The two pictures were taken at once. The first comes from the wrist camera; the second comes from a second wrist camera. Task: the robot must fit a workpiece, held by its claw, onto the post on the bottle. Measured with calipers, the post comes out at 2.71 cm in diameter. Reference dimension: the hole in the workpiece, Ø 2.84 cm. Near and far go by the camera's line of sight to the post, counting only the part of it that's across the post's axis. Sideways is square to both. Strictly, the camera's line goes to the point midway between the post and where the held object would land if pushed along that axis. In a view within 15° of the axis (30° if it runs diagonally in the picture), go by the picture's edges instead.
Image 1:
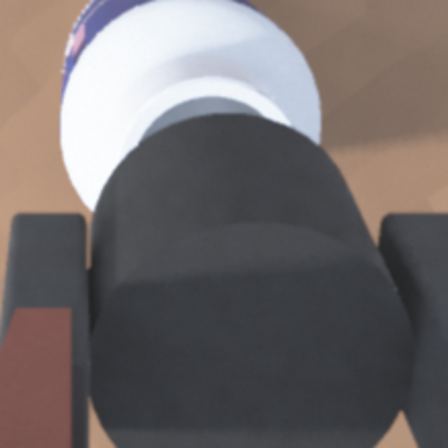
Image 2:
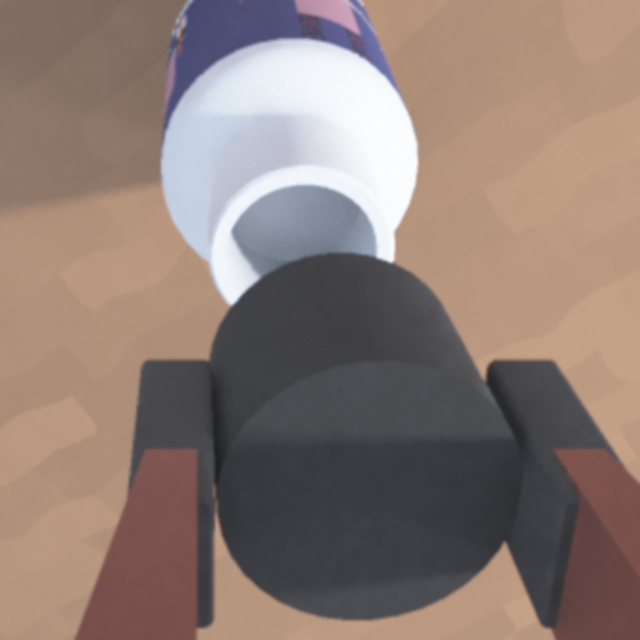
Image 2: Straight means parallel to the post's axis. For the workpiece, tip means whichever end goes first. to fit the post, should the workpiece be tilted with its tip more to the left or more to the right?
right

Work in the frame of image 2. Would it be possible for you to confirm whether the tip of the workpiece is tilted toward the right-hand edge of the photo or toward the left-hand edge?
It is tilted toward the left-hand edge.

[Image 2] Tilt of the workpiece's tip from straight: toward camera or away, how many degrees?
Away, 7°

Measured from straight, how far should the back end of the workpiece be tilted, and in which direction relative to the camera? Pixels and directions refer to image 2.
7°, away from the camera

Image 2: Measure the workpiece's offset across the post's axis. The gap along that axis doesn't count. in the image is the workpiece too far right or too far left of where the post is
too far right

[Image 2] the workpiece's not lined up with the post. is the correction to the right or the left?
to the left
